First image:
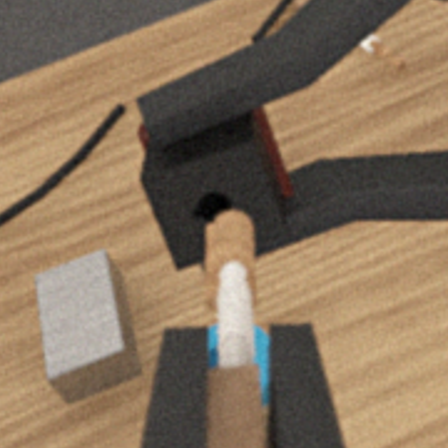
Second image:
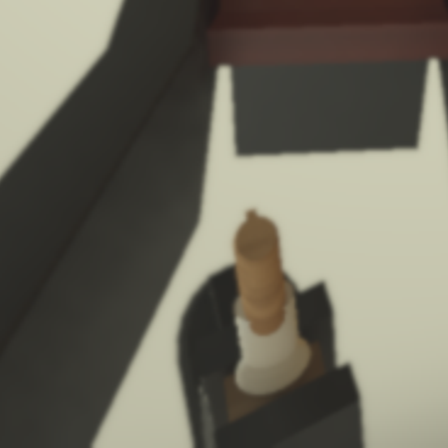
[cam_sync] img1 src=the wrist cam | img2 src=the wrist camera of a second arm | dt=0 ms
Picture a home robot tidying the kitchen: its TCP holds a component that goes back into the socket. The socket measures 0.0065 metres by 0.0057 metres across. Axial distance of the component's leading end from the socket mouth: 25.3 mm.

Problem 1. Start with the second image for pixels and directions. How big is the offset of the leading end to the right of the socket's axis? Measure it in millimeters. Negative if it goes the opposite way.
-8
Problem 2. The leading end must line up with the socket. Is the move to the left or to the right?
Right
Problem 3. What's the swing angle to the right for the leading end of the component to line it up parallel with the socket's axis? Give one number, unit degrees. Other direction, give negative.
3
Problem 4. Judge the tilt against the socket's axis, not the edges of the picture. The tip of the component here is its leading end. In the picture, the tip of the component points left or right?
left
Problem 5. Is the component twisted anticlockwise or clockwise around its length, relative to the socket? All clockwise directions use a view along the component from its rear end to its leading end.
Clockwise
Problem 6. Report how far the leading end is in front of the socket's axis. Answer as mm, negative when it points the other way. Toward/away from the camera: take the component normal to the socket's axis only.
6
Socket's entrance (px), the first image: (214, 207)
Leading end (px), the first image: (232, 225)
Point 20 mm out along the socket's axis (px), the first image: (211, 266)
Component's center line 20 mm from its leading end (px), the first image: (235, 307)
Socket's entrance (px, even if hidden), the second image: (327, 57)
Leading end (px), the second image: (255, 237)
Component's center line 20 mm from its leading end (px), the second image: (266, 315)
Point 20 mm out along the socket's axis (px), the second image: (323, 156)
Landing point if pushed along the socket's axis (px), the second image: (250, 115)
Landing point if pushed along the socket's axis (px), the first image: (232, 155)
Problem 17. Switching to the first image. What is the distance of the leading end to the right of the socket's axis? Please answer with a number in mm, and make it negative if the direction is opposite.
3
